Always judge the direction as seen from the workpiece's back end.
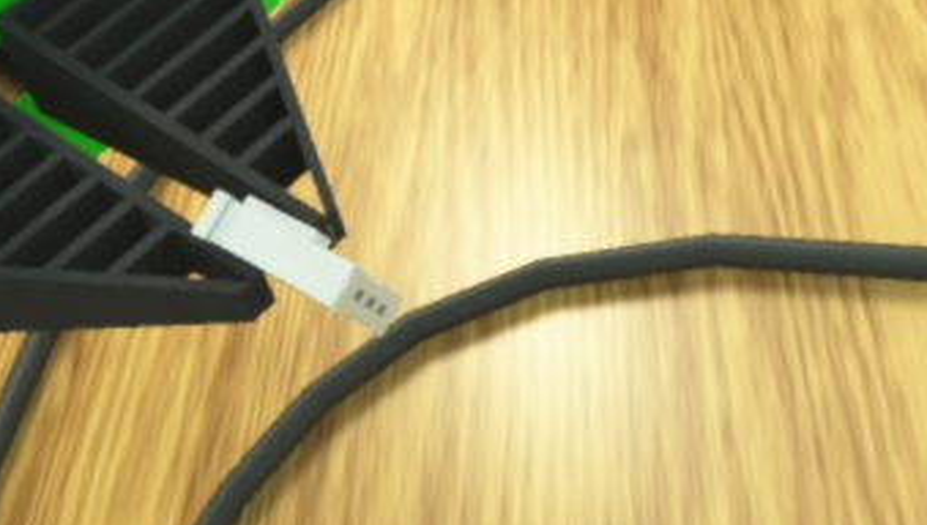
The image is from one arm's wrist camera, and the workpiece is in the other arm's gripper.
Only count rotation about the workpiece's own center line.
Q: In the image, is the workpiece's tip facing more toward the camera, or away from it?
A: Toward

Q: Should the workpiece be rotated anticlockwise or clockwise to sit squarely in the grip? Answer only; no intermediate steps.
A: Anticlockwise

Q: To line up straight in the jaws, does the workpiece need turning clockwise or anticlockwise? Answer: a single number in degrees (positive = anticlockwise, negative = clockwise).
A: 24
